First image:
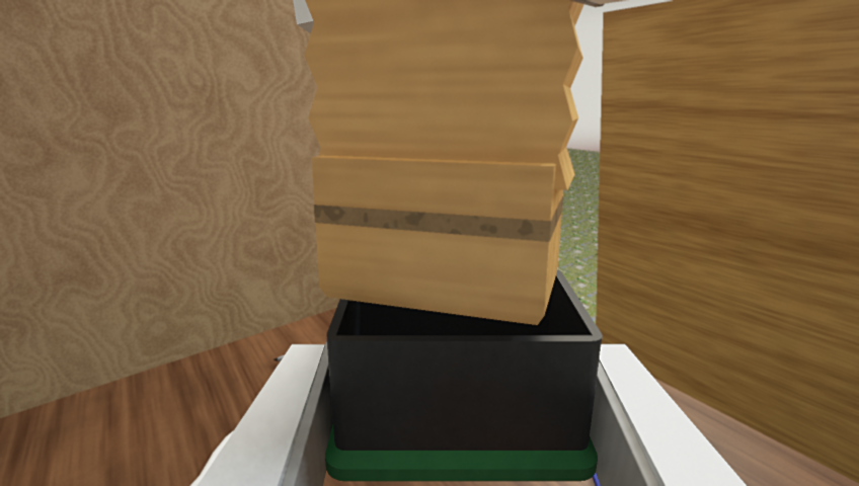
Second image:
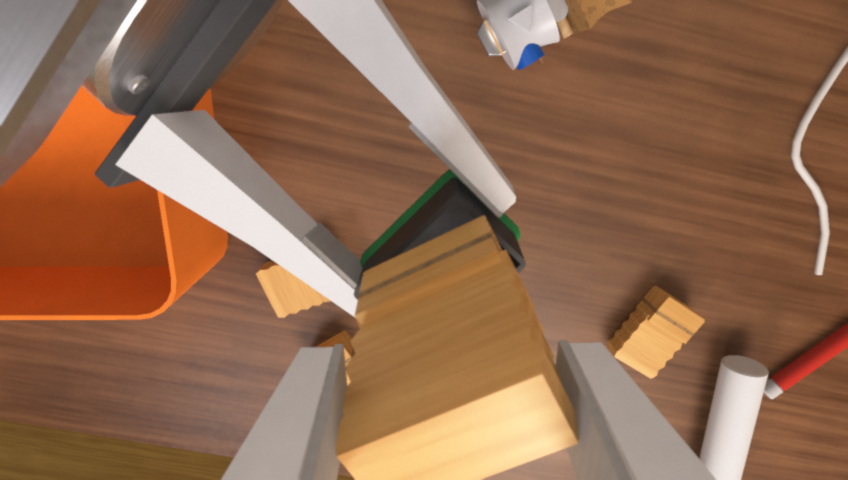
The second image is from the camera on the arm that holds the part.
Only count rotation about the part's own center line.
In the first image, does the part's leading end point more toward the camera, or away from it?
away
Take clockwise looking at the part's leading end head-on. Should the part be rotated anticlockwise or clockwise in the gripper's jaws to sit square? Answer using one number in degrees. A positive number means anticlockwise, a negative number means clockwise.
27
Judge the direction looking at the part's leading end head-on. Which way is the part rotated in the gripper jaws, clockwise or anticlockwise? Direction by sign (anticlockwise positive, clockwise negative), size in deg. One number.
-27
